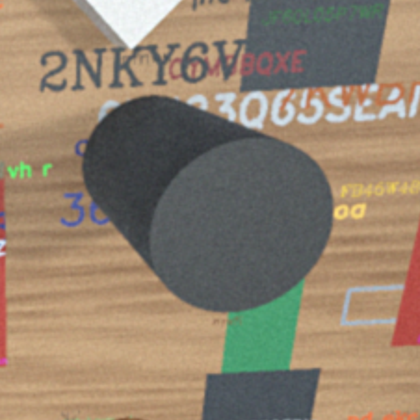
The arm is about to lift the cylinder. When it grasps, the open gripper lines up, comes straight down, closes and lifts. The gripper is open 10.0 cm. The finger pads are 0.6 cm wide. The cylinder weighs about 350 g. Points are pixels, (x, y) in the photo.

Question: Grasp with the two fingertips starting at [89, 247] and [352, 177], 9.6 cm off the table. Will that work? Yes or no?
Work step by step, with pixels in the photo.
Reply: Way in: clear.
The fingers overlap it by 1.9 cm from their tips.
Width at the pads: 6.4 cm
Once gripped, the pads press on it head-on.
Weight: about 350 g
Center of mass: [185, 189], 0.1 cm horizontally from the middle of where it's gripped
The pads can hold that.
Answer: Yes
